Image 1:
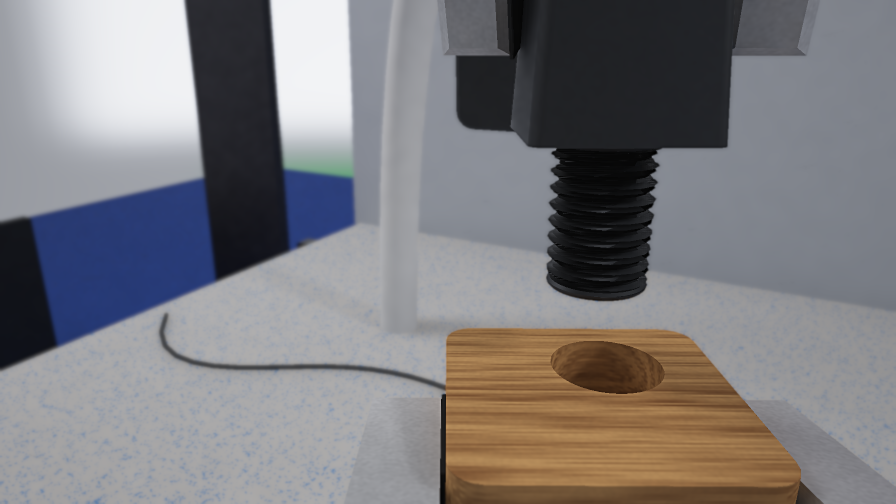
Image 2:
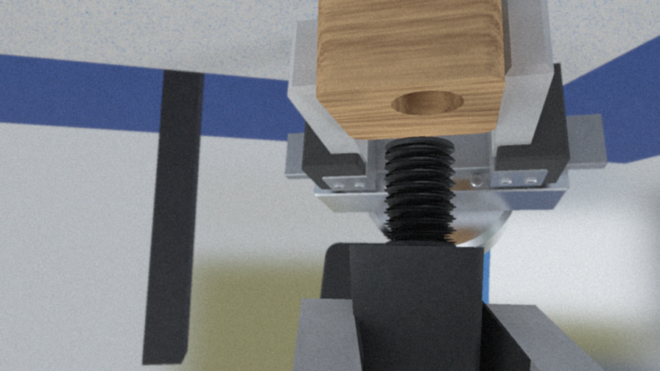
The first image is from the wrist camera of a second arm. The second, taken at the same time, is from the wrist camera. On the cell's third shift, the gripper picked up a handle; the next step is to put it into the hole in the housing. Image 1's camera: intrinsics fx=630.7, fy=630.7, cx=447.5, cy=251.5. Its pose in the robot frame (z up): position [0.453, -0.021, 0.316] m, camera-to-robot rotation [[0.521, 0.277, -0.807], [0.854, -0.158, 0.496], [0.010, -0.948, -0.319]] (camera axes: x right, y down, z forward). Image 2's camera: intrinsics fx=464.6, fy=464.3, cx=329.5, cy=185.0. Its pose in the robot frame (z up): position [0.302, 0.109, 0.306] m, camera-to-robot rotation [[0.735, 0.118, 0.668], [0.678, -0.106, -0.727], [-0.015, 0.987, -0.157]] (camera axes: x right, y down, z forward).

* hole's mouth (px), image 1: (606, 365)
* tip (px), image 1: (595, 284)
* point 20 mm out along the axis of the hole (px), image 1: (618, 241)
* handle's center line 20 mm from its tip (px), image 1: (604, 157)
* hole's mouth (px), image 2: (427, 103)
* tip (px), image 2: (419, 145)
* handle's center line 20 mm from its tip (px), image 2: (419, 233)
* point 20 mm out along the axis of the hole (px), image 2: (428, 186)
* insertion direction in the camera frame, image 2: [0.02, -0.99, 0.17]
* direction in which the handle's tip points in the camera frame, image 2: [0.03, -0.98, 0.17]
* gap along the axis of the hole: 11 mm
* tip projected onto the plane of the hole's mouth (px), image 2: (418, 96)
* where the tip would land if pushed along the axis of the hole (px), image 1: (589, 349)
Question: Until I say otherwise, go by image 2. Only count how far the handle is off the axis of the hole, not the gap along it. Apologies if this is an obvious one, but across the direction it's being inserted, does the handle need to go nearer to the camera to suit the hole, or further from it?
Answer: further
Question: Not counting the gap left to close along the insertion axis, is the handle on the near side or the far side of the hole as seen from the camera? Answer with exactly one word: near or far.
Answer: near
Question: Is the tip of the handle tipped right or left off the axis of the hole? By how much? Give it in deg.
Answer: right, 1 deg
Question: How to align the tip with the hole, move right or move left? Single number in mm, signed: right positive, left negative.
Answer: 2
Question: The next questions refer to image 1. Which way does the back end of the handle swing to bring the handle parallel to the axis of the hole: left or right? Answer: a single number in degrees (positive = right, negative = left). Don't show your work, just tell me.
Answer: 1
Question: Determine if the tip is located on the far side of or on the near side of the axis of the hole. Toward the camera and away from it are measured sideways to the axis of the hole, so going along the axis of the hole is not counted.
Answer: far side
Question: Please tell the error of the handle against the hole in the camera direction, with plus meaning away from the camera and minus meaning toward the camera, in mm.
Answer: +5 mm
